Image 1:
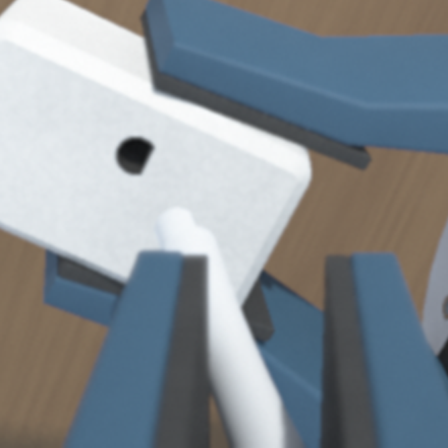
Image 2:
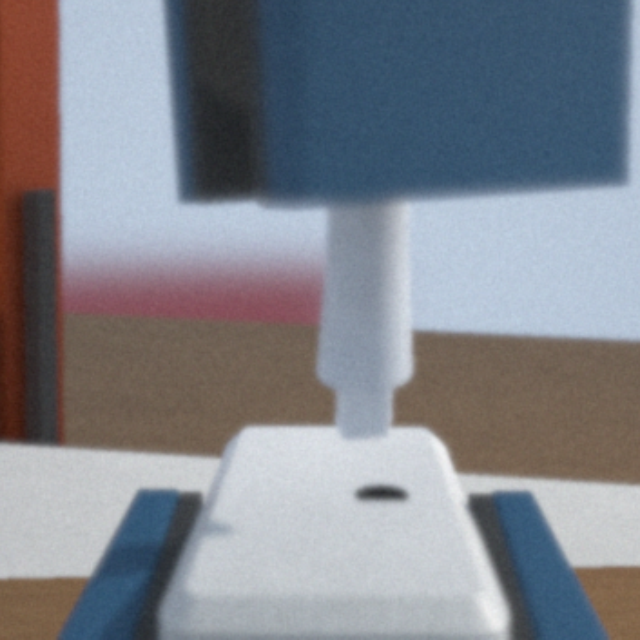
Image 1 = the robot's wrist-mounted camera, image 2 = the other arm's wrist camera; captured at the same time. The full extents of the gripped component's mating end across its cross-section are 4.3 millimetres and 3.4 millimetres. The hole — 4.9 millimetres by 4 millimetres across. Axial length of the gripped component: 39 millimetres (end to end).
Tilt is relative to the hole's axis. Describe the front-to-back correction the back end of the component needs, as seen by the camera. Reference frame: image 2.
Leaning away from the camera

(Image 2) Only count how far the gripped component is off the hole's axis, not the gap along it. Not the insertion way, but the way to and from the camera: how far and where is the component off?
6.3 mm too close to the camera

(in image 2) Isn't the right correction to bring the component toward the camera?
No

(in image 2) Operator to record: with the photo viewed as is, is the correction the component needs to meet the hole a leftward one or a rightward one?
Rightward

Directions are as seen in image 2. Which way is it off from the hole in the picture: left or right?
Left

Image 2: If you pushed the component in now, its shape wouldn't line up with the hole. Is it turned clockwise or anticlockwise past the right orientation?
It's turned anticlockwise past it.
